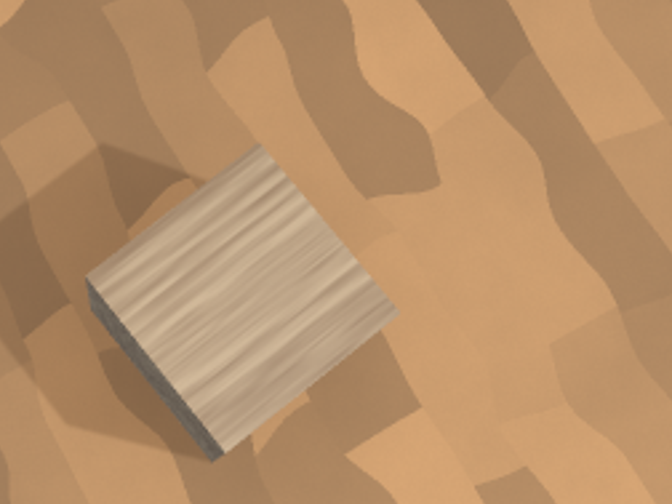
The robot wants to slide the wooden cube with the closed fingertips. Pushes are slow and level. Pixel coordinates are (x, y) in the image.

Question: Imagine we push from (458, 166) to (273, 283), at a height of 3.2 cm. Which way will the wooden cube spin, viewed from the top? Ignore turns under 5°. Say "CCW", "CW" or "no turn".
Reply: no turn
